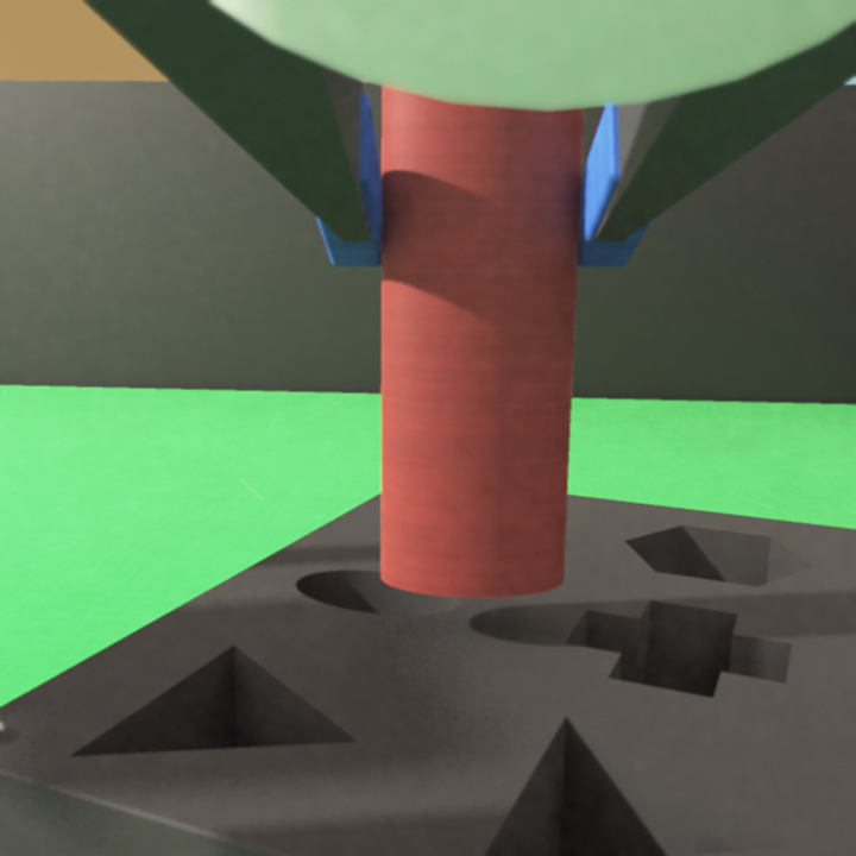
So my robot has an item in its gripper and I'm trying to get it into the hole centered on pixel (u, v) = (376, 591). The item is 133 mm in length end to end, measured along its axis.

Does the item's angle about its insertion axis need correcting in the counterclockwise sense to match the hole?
No.

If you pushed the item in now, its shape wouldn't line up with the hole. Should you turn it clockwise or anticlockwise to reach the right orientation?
Turn it clockwise.

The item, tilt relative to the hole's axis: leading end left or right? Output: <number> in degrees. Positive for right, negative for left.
0

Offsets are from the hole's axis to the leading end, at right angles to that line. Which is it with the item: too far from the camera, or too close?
Too close to the camera, 17.6 mm.

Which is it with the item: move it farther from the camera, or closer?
Move it farther from the camera, 17.6 mm.

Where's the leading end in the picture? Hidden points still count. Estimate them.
(472, 577)

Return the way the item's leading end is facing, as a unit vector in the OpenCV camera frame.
[-0.01, 0.98, 0.21]

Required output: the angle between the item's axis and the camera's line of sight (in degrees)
69

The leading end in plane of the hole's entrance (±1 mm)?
No

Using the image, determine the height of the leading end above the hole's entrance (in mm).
9.7

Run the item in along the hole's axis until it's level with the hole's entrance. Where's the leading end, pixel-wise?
(471, 628)
